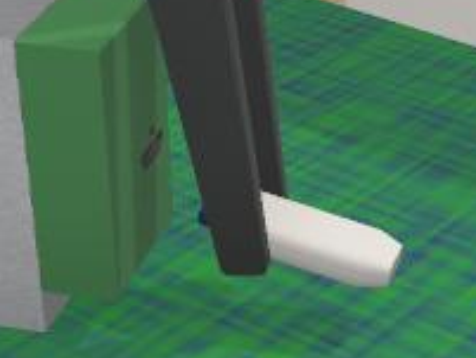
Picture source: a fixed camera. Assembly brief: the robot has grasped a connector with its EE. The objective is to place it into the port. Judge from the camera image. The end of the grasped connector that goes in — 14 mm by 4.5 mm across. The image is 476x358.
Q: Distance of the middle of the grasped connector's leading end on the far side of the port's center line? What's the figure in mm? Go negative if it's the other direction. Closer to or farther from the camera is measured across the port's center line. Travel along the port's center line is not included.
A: 5.9
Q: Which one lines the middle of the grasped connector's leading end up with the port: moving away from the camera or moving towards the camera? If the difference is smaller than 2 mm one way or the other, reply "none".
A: towards
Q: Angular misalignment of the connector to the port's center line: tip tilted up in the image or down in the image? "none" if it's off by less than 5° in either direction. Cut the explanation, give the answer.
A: up
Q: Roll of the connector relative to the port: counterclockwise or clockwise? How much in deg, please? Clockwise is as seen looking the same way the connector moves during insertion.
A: counterclockwise, 0.4°
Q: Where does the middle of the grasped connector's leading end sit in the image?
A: (208, 205)
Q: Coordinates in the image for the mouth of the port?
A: (152, 151)
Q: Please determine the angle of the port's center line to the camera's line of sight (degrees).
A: 72.0°
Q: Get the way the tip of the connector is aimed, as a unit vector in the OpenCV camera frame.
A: [-0.95, -0.31, 0.07]
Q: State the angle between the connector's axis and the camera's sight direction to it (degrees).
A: 76.3°
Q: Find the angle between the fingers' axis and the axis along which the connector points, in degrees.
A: 108.5°
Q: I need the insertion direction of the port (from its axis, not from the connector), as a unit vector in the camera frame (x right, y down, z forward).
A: [-0.98, -0.14, 0.12]
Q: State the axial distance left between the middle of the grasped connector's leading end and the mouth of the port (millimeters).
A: 12.5 mm
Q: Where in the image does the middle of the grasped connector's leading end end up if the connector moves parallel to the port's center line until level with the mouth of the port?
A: (155, 198)
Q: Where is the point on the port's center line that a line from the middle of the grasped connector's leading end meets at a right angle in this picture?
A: (206, 158)
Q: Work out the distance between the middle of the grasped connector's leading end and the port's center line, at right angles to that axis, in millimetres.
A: 11.9 mm
